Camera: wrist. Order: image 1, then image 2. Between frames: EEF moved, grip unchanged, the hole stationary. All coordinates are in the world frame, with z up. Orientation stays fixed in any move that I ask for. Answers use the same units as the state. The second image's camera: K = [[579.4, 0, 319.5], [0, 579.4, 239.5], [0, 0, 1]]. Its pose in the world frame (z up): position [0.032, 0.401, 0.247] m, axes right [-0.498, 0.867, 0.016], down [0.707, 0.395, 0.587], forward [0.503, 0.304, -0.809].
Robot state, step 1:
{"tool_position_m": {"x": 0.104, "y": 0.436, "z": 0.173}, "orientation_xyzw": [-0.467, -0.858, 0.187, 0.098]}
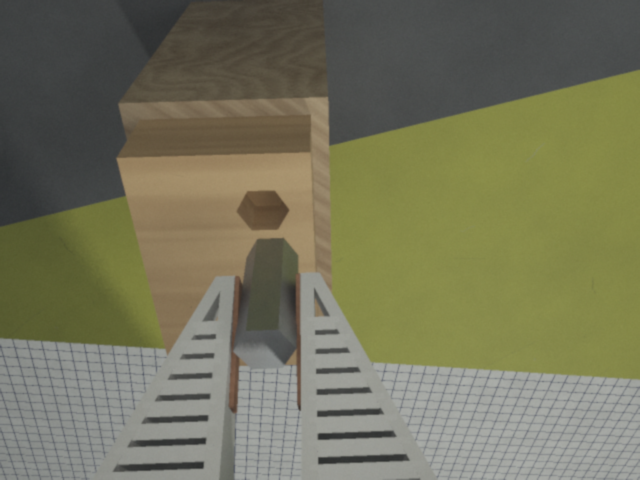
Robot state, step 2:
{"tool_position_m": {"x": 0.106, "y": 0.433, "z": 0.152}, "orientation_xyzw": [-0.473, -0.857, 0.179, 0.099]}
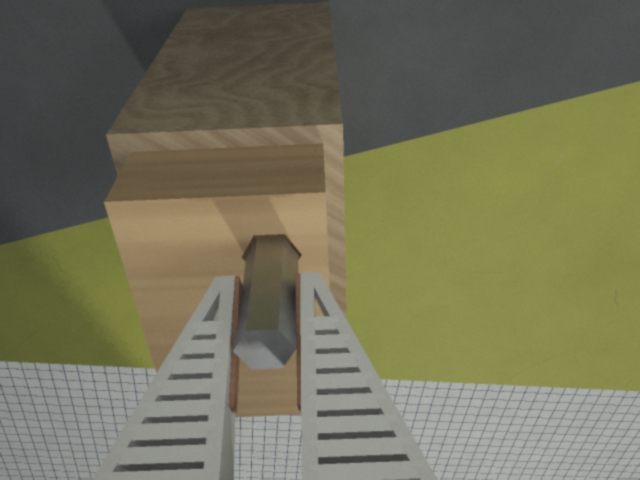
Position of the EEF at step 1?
{"x": 0.104, "y": 0.436, "z": 0.173}
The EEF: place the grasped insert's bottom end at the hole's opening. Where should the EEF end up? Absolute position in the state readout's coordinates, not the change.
{"x": 0.106, "y": 0.433, "z": 0.152}
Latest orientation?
[-0.473, -0.857, 0.179, 0.099]
